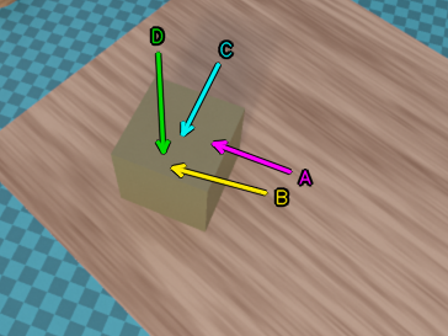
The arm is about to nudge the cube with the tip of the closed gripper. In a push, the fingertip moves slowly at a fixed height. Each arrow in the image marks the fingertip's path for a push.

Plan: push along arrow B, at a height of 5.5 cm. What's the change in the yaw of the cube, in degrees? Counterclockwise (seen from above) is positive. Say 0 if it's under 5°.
-39

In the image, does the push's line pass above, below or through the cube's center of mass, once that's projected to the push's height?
Below it

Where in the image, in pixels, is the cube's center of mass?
(180, 154)

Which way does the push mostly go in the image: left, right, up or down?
left

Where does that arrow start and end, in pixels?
From (265, 192) to (173, 168)
